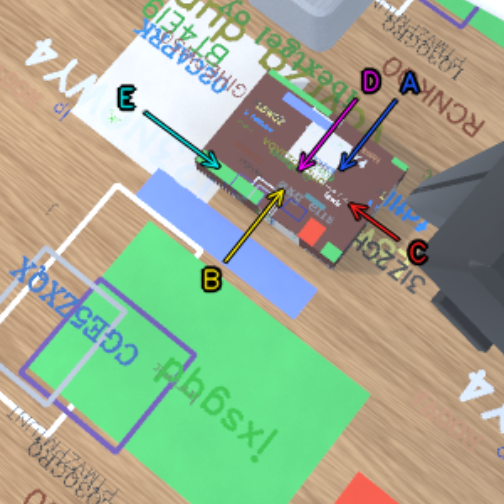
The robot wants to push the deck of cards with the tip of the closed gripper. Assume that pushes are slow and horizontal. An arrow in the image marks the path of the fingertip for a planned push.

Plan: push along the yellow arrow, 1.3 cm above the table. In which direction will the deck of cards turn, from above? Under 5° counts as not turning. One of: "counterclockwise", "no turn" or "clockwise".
no turn
